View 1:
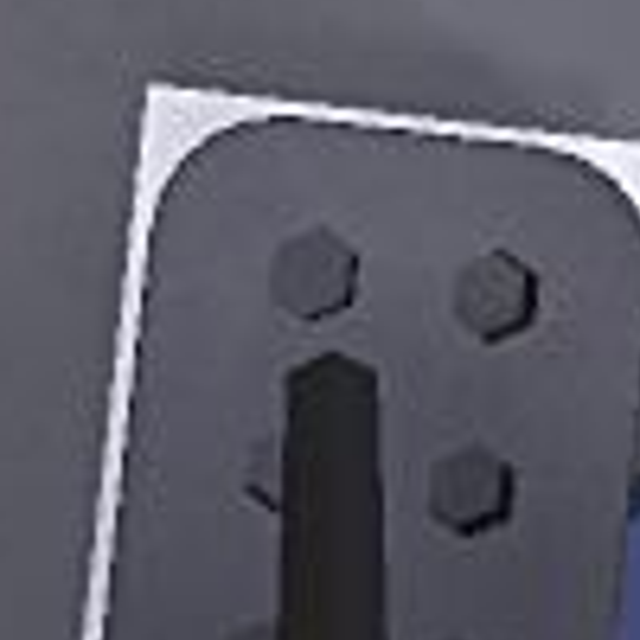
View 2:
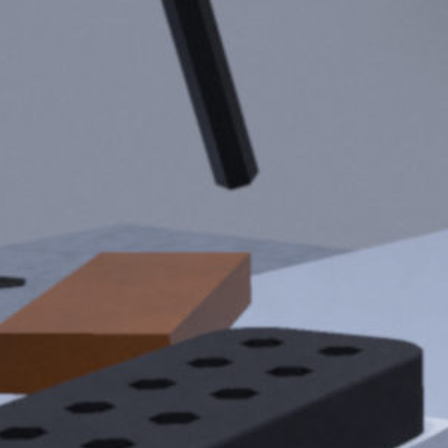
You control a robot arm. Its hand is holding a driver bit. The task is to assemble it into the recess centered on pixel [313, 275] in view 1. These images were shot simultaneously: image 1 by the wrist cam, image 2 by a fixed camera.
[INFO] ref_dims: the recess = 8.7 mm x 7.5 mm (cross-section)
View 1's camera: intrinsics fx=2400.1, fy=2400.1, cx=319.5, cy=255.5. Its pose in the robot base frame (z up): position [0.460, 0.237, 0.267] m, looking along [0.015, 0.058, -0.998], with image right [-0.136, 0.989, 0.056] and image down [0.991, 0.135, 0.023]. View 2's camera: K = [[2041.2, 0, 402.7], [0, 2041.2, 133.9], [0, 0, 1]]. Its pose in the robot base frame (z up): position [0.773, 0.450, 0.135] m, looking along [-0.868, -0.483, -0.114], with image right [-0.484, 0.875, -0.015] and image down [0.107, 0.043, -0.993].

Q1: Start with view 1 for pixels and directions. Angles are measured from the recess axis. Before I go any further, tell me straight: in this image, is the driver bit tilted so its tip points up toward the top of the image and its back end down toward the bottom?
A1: Yes
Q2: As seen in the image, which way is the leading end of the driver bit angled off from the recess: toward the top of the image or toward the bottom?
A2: top
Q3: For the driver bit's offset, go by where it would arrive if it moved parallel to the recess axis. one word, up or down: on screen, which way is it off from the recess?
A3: down
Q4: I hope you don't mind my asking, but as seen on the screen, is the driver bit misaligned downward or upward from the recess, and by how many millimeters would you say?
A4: Downward, 7.9 mm
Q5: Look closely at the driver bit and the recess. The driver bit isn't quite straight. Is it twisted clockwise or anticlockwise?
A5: anticlockwise
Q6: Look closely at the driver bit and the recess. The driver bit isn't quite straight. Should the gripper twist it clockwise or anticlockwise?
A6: clockwise
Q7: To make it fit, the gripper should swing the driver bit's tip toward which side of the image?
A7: Left
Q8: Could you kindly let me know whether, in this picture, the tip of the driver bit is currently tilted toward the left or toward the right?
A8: The tip is tilted toward the right.
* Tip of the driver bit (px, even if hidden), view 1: (332, 392)
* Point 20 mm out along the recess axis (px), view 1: (326, 282)
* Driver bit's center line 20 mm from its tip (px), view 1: (332, 533)
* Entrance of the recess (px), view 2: (262, 343)
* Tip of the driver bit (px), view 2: (238, 180)
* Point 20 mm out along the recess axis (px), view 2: (259, 235)
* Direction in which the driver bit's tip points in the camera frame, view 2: [0.21, 0.86, 0.46]
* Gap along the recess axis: 31.1 mm
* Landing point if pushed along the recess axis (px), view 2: (242, 352)
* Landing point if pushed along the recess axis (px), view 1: (310, 364)
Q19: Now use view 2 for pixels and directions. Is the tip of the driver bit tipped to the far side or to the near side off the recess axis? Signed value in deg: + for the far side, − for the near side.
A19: 21
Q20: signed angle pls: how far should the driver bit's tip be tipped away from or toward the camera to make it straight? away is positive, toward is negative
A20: -21°
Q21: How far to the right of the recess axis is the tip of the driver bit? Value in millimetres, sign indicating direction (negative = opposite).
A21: -3.7
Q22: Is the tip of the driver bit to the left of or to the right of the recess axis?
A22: Left
